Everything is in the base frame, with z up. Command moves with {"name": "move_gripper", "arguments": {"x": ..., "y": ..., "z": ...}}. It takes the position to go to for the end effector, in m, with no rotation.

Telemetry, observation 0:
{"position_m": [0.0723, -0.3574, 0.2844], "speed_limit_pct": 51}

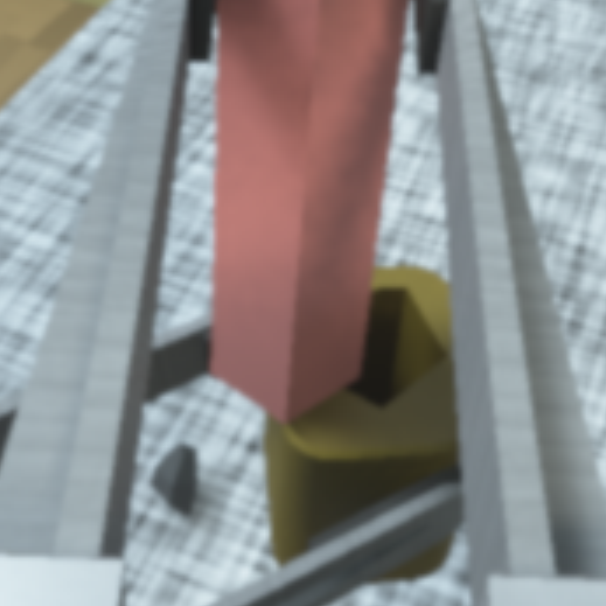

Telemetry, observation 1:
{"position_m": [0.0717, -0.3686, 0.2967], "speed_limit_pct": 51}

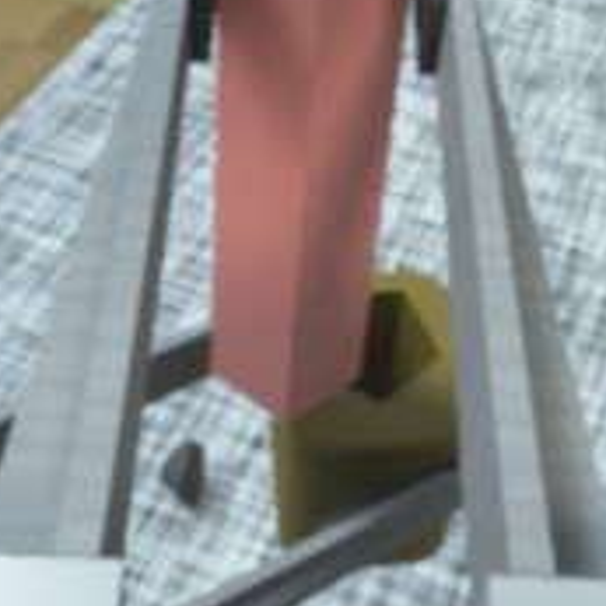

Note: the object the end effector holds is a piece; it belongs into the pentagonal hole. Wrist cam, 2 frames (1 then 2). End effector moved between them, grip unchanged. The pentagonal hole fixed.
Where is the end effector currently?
[0.0717, -0.3686, 0.2967]
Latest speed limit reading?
51%
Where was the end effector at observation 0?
[0.0723, -0.3574, 0.2844]
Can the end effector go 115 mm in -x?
{"name": "move_gripper", "arguments": {"x": -0.0433, "y": -0.3686, "z": 0.2967}}
